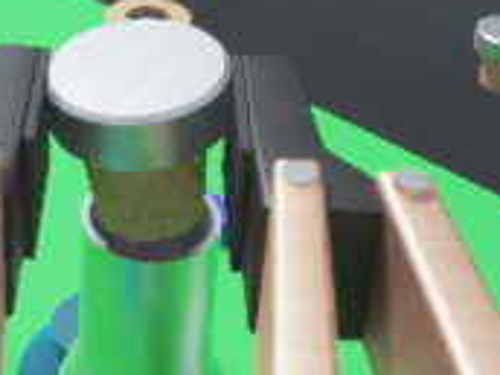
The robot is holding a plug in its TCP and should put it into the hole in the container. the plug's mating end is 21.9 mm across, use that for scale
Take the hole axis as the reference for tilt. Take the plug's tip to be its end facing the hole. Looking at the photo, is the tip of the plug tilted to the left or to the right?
To the right.
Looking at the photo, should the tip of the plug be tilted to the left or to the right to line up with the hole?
To the left.
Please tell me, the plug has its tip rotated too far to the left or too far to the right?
Too far to the right.
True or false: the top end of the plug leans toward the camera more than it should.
True
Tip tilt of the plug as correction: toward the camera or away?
As correction, the tip should be tilted 2.7° toward the camera.
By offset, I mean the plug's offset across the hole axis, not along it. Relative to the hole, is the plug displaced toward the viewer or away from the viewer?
Toward the viewer
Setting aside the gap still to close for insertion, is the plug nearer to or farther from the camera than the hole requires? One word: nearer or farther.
nearer
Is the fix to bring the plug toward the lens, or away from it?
Away from the lens, 3.3 mm.
